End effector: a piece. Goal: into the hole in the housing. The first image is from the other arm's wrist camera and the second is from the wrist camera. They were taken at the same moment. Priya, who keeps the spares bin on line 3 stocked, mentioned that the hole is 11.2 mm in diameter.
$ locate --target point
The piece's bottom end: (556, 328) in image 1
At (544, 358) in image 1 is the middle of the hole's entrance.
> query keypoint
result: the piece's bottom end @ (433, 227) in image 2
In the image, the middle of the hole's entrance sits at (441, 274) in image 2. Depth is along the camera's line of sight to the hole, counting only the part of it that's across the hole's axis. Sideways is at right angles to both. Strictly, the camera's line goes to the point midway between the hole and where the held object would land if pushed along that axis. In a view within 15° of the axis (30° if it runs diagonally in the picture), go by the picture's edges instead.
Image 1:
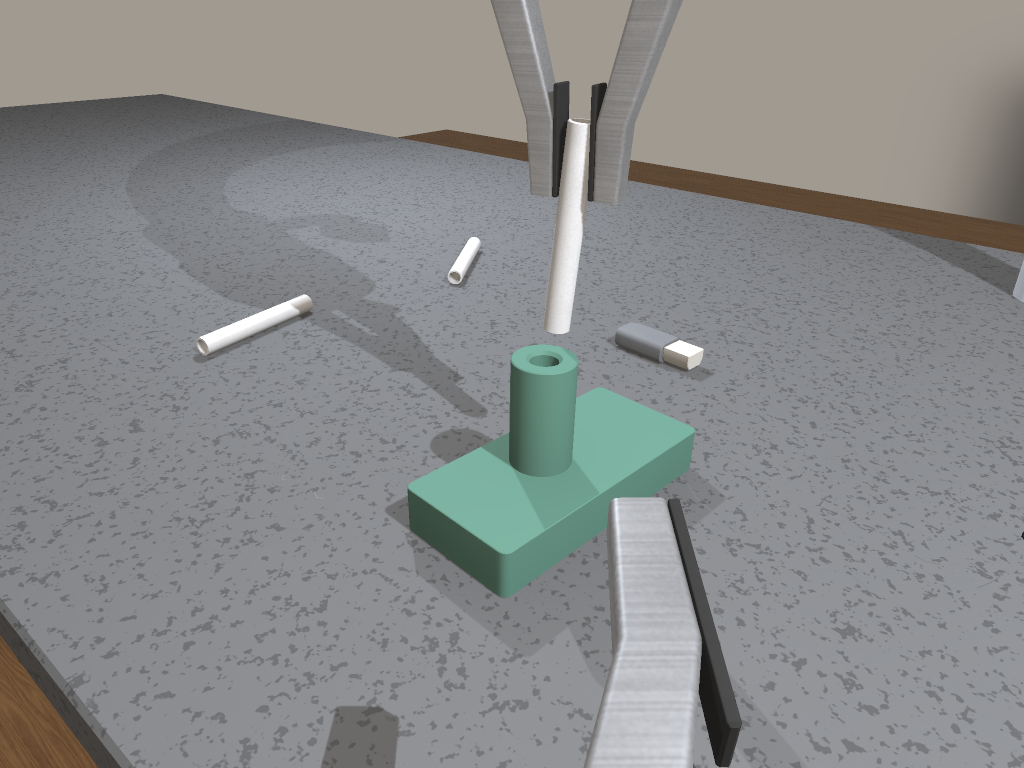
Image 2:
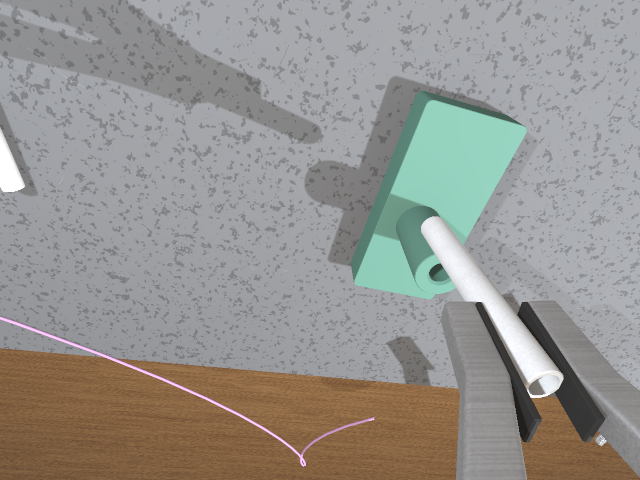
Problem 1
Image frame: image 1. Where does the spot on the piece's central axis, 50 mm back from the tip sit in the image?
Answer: (571, 207)
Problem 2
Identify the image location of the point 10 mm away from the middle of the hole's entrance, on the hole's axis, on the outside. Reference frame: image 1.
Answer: (545, 334)
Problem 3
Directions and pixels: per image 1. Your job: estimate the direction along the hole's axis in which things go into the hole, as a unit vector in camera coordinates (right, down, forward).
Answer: [-0.02, 0.89, 0.46]
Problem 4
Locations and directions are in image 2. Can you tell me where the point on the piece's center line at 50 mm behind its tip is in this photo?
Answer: (487, 304)
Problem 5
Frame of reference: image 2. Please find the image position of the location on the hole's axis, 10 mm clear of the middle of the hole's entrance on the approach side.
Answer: (448, 287)
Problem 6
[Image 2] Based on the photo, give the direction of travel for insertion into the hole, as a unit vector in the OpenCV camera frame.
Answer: [-0.03, -0.55, 0.84]
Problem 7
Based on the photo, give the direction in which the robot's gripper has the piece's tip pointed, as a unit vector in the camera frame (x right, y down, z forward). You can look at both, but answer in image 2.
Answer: [-0.11, -0.53, 0.84]
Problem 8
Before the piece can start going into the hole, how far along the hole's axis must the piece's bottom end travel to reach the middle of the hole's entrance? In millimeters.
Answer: 0.6 mm
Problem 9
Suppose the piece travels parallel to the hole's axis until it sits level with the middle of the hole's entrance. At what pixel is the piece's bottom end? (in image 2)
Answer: (432, 226)
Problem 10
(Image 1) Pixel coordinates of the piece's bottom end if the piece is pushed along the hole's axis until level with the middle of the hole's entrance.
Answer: (556, 329)
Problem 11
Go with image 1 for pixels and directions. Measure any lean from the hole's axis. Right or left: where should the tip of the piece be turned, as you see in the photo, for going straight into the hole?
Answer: right
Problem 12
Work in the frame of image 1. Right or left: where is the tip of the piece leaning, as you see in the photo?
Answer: left
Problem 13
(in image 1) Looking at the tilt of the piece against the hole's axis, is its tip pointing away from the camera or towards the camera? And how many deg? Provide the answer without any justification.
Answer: Away, 1.3 degrees
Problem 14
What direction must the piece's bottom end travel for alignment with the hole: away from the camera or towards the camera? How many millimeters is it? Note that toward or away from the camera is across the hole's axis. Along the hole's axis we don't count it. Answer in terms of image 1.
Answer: Towards, 27.6 mm
